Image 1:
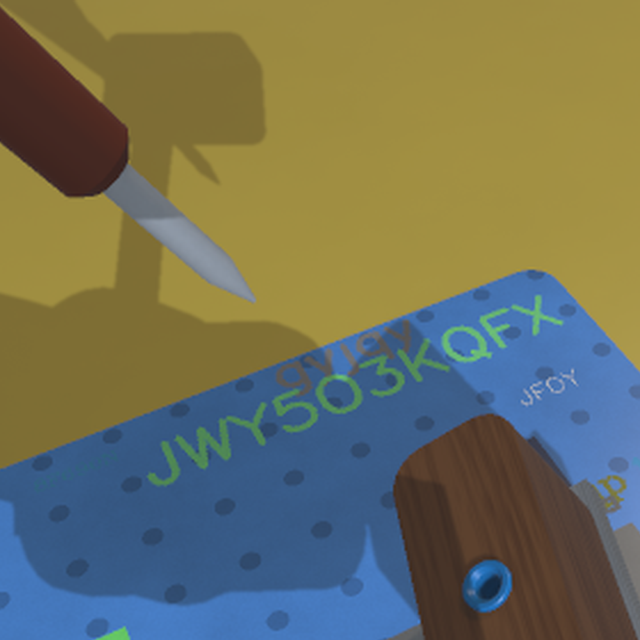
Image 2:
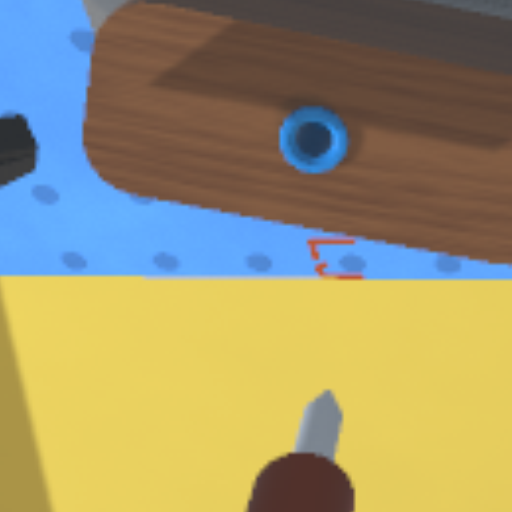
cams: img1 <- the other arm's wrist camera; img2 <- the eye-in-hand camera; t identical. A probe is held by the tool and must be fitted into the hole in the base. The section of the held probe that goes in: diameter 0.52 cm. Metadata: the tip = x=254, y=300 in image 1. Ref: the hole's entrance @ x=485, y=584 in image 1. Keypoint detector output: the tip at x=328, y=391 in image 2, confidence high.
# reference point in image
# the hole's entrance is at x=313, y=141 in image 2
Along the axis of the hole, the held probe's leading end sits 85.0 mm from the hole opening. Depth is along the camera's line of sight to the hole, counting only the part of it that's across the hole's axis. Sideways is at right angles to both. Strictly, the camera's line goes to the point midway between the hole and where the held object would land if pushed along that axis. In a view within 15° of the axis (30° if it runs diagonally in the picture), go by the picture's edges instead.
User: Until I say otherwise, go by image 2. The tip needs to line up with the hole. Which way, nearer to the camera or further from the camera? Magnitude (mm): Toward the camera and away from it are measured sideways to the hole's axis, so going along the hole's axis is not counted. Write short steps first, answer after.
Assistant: Image 2: tip at x=328, y=391, hole at x=313, y=141
Image 1: tip at x=254, y=300, hole at x=485, y=584
Let g be the gap along the axis, d the offset away from image 2's camera, and s the offset to the right in image 2
s ≈ 13.9 mm
In image 2 it looks 31.1 mm out along the axis: 0.3 g + 0.95 d - 0.07 s = 31.1
In image 1 it looks 56.2 mm out along the axis: 0.6 g - 0.5 d + 0.62 s = 56.2
Solving: g = 85.1 mm, d = 6.9 mm
So: 6.9 mm nearer
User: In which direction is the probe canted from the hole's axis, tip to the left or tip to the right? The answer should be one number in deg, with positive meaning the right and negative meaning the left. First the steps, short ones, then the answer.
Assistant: Tip at x=328, y=391
30 mm back along its center line: x=304, y=496
If it were straight, that would be at x=303, y=497
The difference has a component of 0.2 px to the right
At about 8.41 px/mm, that's 0.2 / 8.41 = 0.0 mm
Its rear end leans asin(0.0 / 30) = 0° that way
So: 0
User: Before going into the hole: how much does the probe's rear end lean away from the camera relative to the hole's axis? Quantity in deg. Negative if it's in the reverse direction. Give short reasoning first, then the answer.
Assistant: If it were straight, the probe would be seen about 26° from end-on
It's seen about 25° from end-on
Its rear end leans 26 - 25 = 1° nearer to the camera, so its tip points further from the camera
So: -1
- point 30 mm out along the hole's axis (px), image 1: x=413, y=531
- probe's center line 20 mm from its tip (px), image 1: x=156, y=214
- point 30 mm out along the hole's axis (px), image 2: x=293, y=190
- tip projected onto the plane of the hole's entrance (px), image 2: x=374, y=199
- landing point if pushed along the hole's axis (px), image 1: x=504, y=522
